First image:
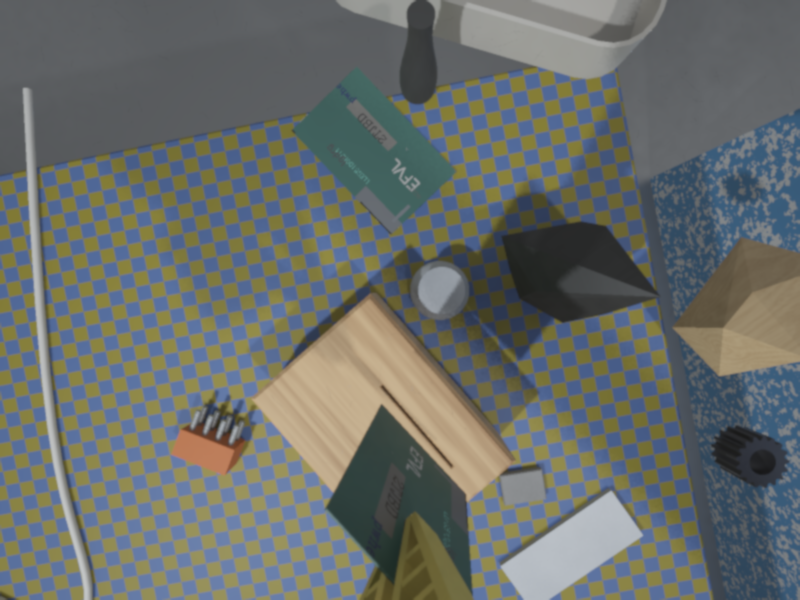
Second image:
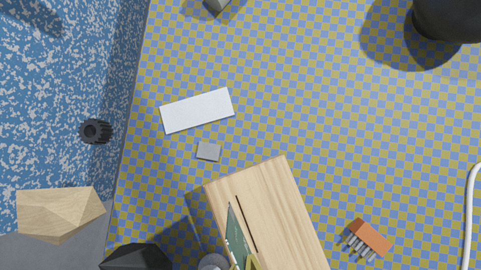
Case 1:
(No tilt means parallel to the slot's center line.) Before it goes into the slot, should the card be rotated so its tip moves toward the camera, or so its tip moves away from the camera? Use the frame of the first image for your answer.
It should be rotated so its tip moves away from the camera.
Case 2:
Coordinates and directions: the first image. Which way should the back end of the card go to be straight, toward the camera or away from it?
Toward the camera, by 2°.
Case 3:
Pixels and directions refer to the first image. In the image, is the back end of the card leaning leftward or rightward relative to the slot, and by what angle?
Leftward, 6°
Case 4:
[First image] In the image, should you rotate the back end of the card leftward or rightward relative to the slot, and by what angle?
Rightward, 6°
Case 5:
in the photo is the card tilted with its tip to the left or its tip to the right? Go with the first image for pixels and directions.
right
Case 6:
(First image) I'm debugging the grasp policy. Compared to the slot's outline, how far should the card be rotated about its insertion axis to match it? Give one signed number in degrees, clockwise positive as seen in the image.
2°
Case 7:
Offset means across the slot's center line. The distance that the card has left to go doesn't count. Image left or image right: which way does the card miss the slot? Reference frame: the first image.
Image right
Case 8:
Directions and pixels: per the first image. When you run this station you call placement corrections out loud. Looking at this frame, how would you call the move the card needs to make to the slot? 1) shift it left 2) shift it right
1
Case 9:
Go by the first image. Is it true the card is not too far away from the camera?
No
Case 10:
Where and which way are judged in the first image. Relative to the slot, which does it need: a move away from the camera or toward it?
toward
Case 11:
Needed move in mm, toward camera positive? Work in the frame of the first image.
1 mm
